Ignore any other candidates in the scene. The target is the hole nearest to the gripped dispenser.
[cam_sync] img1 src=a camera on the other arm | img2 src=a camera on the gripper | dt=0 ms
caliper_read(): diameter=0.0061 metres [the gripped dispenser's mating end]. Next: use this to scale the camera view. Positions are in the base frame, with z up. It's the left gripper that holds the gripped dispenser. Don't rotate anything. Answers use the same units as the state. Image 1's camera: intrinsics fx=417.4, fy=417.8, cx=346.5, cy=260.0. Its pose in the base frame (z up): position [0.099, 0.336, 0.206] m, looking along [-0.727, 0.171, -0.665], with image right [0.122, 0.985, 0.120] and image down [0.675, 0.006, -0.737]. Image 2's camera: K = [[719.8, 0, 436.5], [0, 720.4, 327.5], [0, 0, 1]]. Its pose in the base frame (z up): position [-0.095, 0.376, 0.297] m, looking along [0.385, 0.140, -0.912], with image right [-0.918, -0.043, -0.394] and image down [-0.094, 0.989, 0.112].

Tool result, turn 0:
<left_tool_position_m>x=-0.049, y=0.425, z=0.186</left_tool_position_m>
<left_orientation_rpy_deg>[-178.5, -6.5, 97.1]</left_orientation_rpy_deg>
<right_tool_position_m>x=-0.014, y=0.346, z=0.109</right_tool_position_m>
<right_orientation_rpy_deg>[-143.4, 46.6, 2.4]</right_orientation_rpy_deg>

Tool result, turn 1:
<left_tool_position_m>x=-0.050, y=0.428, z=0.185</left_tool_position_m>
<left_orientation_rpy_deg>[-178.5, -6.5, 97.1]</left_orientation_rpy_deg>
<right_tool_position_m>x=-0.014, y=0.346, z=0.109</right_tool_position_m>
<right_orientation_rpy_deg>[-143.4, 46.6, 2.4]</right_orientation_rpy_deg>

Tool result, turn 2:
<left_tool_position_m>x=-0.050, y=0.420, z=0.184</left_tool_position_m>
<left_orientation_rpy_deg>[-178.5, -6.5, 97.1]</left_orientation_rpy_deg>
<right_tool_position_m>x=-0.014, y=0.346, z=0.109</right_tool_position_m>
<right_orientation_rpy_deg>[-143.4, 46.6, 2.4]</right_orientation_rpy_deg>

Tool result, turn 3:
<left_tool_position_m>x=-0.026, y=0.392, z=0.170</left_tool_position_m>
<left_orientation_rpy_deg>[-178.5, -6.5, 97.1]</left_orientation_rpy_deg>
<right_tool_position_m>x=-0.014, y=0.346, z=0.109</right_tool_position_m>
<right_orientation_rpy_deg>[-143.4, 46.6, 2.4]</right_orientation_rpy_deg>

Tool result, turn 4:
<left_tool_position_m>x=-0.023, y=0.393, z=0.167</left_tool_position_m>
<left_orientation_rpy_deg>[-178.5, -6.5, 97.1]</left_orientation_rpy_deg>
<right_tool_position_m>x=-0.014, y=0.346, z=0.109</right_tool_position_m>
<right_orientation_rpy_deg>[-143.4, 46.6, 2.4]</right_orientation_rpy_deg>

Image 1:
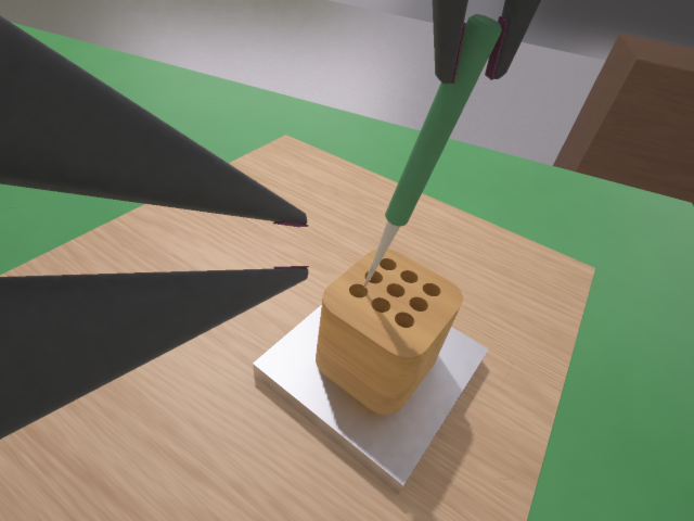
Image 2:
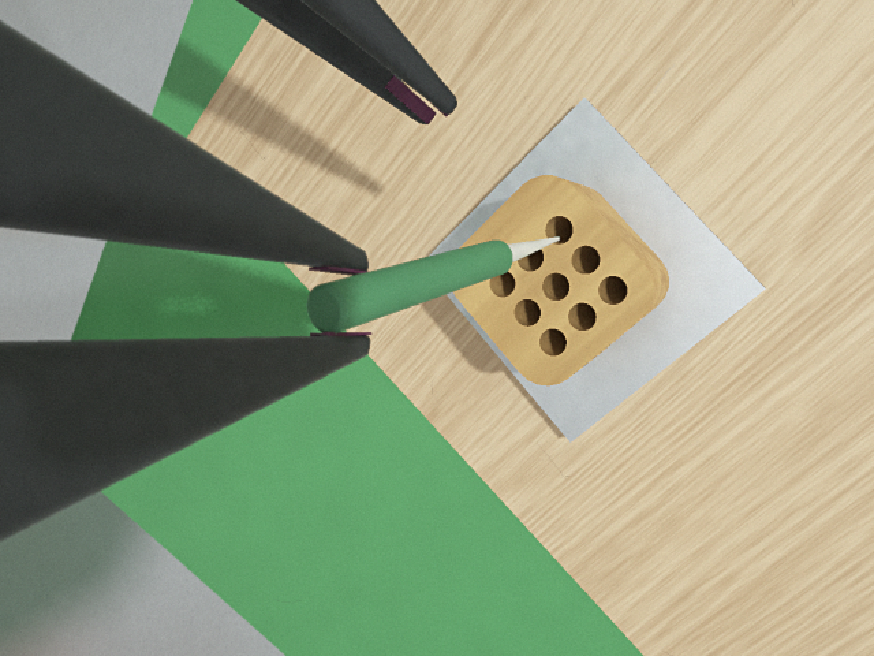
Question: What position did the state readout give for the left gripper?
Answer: x=-0.023, y=0.393, z=0.167
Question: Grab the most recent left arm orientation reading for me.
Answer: [-178.5, -6.5, 97.1]
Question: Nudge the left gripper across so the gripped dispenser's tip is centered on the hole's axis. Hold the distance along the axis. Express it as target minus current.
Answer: x=0.000, y=-0.003, z=0.000
